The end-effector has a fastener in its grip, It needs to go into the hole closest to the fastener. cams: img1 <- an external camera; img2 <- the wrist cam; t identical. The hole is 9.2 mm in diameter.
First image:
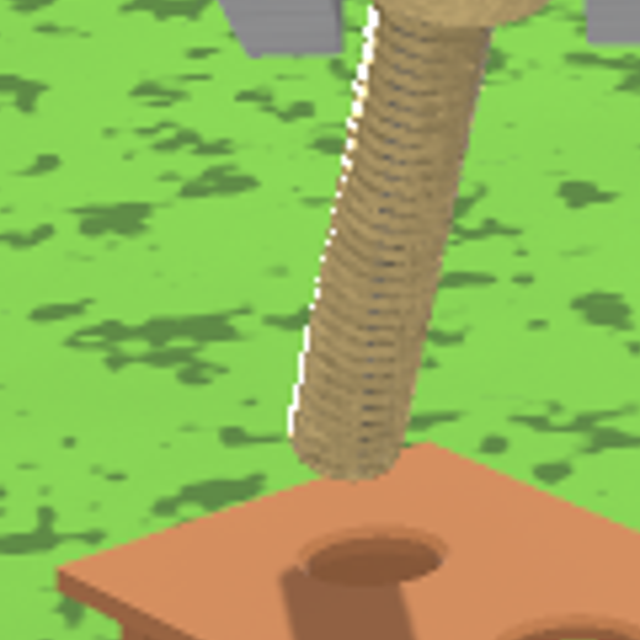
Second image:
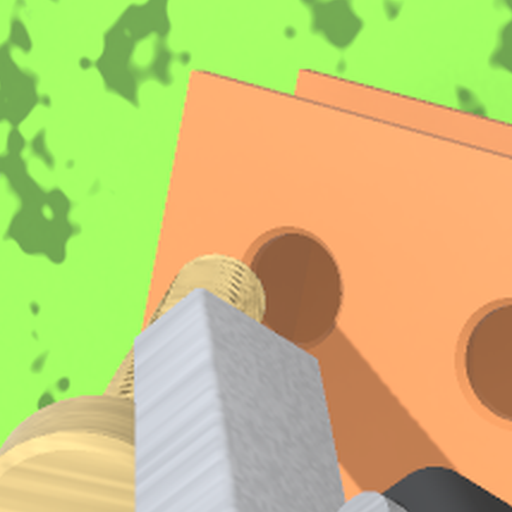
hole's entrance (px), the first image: x=372, y=555
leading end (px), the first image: x=344, y=442
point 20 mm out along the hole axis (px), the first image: x=357, y=278
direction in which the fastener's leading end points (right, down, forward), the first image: [-0.14, 0.72, 0.68]
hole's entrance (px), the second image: x=289, y=289
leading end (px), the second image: x=218, y=299
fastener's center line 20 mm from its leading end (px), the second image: x=175, y=380
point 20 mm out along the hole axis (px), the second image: x=148, y=310
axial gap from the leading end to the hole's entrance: 8.0 mm
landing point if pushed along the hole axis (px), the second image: x=272, y=291
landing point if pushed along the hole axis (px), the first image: x=350, y=551

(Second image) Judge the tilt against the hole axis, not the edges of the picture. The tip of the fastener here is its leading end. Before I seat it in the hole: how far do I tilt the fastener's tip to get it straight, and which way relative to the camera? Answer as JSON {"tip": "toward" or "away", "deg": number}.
{"tip": "toward", "deg": 22}

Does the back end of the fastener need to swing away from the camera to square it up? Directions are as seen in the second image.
Yes

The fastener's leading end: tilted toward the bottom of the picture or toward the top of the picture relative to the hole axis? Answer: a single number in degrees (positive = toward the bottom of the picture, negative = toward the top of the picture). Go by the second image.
-15

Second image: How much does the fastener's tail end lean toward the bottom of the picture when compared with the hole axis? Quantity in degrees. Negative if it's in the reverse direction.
15

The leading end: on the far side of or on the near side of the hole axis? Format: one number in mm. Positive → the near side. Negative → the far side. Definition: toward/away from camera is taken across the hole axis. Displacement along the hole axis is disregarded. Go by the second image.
-1.7

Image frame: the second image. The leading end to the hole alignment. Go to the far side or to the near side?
near side

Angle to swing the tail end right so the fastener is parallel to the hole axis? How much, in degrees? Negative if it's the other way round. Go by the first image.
-11
